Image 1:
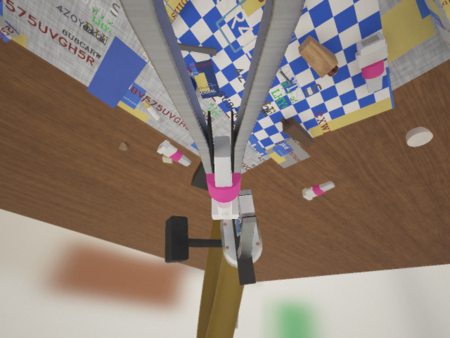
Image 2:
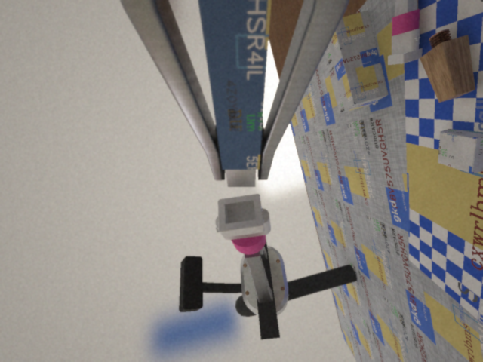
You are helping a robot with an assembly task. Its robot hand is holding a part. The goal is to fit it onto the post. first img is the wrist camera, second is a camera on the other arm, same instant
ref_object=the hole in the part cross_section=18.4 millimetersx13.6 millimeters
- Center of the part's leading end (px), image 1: (225, 205)
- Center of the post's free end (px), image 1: (246, 203)
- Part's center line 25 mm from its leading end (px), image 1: (224, 190)
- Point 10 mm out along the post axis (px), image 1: (247, 200)
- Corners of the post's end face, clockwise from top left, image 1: (238, 195), (251, 194), (254, 212), (241, 213)
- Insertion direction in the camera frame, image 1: [0.00, 0.46, 0.89]
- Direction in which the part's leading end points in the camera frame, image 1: [0.00, 0.57, 0.82]
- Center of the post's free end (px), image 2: (241, 178)
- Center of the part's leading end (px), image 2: (239, 211)
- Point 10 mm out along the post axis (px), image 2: (241, 187)
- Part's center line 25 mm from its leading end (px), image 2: (245, 227)
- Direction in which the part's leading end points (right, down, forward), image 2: [-0.13, -0.54, -0.83]
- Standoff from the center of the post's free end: 6.8 mm
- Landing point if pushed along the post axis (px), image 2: (239, 206)
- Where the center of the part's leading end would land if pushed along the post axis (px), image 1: (225, 207)

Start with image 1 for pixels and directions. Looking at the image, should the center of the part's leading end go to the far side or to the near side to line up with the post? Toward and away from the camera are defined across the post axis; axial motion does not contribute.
Far side

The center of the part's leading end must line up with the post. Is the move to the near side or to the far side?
Far side

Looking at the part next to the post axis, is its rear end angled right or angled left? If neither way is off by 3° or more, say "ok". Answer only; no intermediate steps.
ok

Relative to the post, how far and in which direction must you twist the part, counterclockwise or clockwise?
Twist it 5° counterclockwise.

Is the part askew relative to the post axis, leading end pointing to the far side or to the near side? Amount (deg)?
8° to the near side

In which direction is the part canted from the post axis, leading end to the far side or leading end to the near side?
Near side

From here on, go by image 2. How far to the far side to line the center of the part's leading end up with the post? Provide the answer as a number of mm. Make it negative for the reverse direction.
19.9

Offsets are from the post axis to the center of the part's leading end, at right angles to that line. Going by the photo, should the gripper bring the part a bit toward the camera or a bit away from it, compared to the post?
A bit away from the camera, 19.9 mm.
